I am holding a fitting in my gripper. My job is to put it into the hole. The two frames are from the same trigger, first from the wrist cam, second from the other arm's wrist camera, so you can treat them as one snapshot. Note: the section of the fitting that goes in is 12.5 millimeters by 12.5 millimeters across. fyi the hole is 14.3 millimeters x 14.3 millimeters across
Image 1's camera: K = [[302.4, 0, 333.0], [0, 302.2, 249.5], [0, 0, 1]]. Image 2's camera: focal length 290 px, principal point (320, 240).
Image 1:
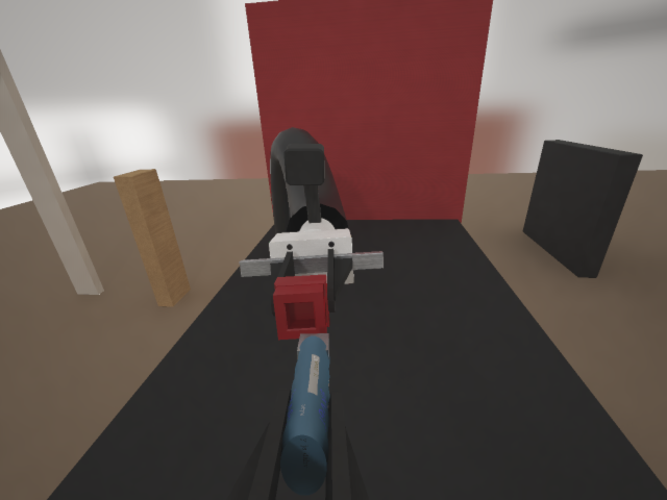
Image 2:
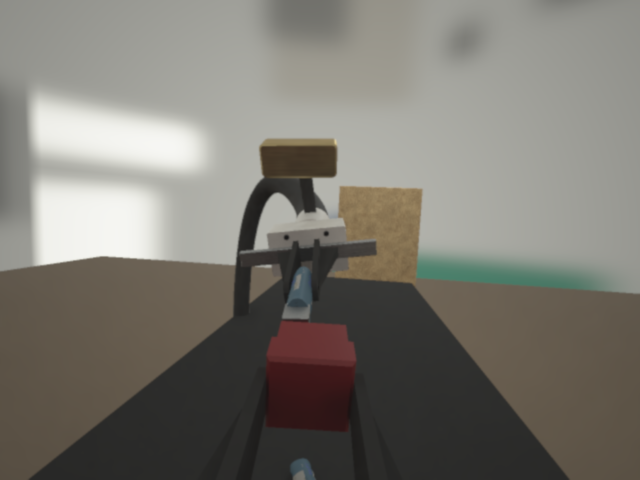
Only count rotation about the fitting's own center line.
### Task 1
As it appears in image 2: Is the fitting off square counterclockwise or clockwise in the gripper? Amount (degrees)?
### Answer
Clockwise, 7 deg
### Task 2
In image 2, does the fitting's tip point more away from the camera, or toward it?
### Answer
Toward
